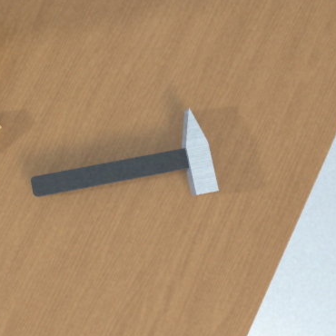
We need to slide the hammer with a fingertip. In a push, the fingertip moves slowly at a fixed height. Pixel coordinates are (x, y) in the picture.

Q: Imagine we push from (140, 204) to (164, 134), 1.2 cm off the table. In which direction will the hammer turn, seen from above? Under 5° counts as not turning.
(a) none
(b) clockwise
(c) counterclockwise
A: b
